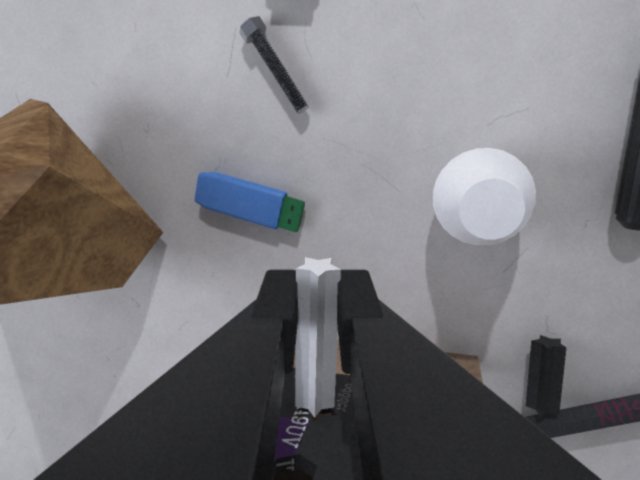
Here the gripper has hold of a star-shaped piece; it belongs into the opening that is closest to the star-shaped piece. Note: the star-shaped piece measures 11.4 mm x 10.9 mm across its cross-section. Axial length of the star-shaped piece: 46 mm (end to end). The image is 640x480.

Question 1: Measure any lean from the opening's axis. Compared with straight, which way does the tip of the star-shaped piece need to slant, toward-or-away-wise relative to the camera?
Toward the camera

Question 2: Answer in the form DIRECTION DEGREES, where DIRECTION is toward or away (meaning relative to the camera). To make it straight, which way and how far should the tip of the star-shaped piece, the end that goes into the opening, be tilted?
toward 9

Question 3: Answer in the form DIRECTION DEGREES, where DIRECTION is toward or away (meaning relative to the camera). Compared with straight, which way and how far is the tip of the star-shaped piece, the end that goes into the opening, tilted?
away 9

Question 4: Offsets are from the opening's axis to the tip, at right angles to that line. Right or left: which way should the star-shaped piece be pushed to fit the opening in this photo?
It should be pushed to the right.

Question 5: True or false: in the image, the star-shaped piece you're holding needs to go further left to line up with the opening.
False

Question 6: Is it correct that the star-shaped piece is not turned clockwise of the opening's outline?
Yes

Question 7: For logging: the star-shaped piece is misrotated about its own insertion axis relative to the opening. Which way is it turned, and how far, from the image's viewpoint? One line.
counterclockwise 14 degrees

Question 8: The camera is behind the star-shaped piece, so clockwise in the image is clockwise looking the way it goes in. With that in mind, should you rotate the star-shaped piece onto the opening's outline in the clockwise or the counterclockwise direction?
Rotate it in the clockwise direction.
